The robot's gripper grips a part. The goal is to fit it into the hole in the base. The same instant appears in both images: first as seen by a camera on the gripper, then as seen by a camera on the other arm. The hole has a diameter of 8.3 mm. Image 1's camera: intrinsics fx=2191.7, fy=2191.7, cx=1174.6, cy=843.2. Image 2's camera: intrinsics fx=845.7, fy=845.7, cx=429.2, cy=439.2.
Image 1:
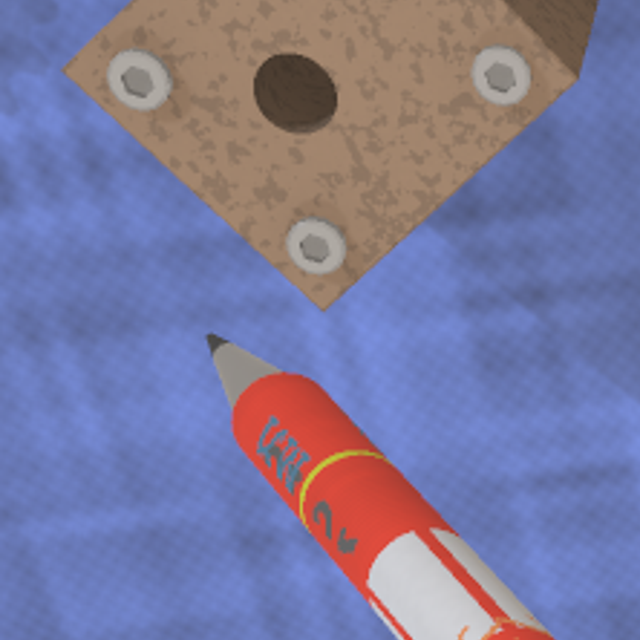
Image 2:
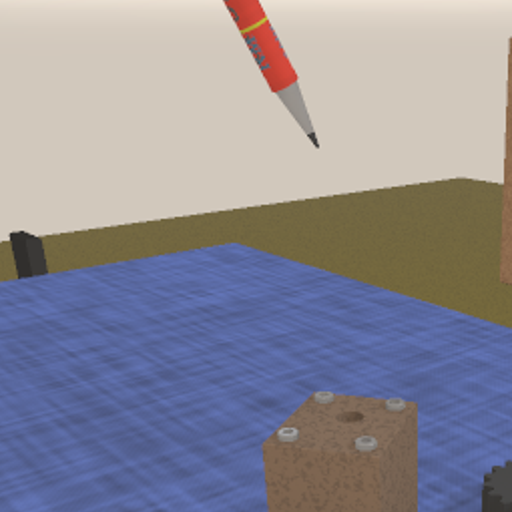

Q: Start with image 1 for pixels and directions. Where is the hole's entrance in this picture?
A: [295, 94]
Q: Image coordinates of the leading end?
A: [210, 337]
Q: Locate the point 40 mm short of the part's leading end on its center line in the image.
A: [403, 557]
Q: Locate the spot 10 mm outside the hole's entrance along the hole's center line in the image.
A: [278, 118]
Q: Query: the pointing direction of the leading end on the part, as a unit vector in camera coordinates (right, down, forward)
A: [-0.59, -0.50, 0.63]
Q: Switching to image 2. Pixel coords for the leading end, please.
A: [318, 147]
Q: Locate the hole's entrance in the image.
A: [349, 416]
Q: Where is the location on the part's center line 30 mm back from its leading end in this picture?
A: [255, 29]
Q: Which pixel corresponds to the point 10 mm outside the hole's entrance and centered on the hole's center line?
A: [348, 385]
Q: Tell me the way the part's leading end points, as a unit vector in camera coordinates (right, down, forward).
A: [0.40, 0.71, 0.58]
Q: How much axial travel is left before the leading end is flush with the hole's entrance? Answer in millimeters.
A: 75.4 mm
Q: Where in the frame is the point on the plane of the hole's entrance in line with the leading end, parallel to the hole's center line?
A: [332, 422]
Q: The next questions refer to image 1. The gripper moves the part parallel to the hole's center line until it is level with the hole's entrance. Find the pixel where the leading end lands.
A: [355, 91]
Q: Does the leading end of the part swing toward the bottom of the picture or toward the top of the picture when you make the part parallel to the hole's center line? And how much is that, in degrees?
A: down, 5°
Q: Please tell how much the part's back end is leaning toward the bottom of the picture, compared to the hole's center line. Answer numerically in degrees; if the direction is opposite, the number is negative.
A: +5
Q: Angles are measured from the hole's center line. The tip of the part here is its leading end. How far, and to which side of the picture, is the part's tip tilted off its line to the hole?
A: 27° to the left
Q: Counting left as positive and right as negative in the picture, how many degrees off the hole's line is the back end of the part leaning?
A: -27°
